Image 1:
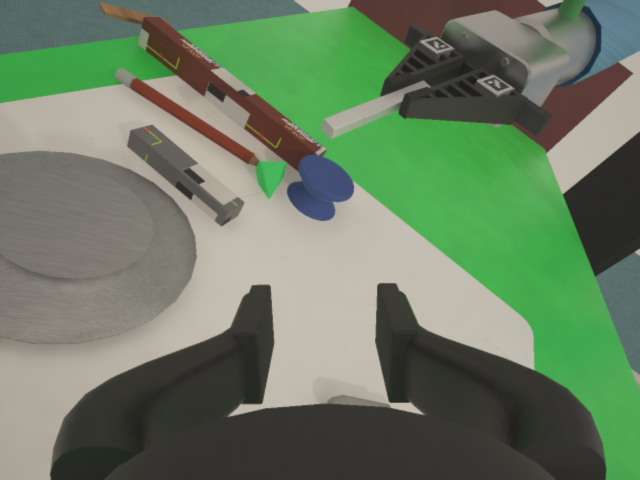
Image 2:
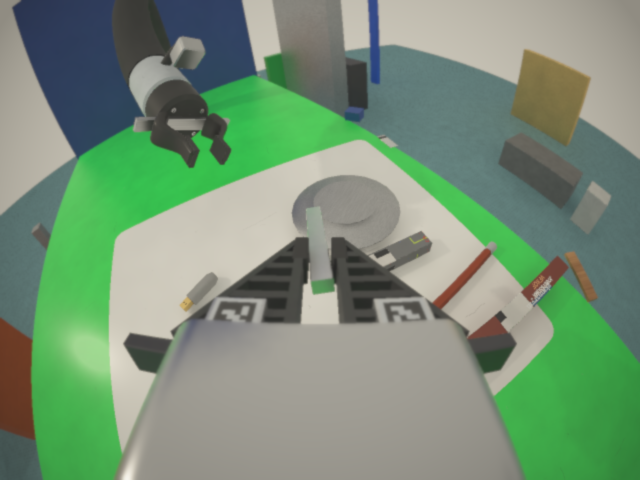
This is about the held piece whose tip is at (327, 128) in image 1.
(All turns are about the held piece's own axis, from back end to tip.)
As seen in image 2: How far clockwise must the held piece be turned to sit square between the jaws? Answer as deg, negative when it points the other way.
8
